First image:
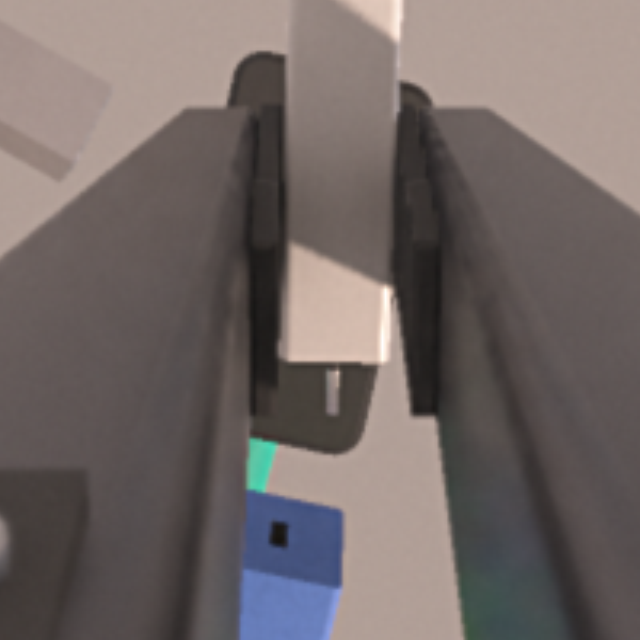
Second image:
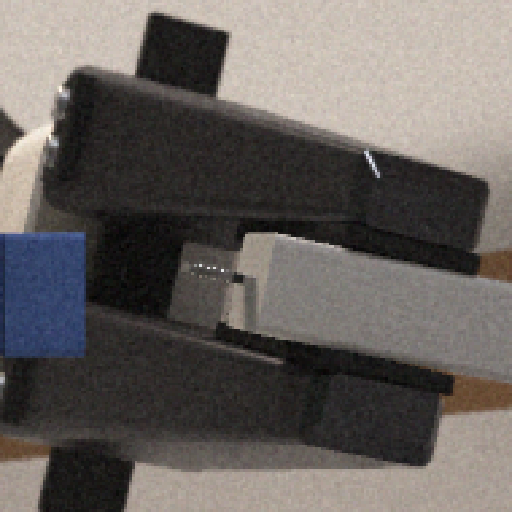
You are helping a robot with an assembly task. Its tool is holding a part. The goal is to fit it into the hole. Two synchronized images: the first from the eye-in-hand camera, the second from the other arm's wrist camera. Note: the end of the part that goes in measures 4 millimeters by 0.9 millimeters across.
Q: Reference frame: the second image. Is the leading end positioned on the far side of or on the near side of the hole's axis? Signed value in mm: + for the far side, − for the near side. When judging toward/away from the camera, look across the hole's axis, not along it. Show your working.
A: The second image: leading end at [185, 267], hole at [72, 293]
The first image: leading end at [331, 406], hole at [278, 534]
Let g be the gap along the axis, d the offset away from the second image's camera, and s the offset downward in the second image
s ≈ -2.4 mm
In the second image it looks 10.6 mm out along the axis: 0.99 g - 0.16 d = 10.6
In the first image it looks 12.0 mm out along the axis: 0.89 g - 0.46 d - 0.03 s = 12.0
Solving: g = 9.5 mm, d = -7.6 mm
So: -7.6
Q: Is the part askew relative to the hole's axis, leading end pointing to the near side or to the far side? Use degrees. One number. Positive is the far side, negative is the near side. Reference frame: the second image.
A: 1
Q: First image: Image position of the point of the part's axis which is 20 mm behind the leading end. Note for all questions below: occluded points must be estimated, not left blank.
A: [337, 192]
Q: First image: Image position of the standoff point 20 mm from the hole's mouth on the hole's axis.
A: [329, 325]
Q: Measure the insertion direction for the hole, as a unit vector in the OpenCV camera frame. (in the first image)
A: [-0.22, 0.94, 0.26]
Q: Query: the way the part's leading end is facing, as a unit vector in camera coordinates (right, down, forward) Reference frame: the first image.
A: [-0.02, 0.97, 0.25]
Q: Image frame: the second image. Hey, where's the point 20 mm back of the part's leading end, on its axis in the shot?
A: [382, 308]
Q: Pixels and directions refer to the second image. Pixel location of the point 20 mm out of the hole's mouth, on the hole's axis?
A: [268, 292]
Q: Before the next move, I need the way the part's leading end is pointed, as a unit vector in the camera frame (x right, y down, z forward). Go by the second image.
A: [-0.96, -0.20, -0.22]
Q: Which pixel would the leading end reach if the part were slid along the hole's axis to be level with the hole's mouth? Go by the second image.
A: [86, 267]
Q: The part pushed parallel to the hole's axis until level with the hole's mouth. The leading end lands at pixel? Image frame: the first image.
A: [308, 499]
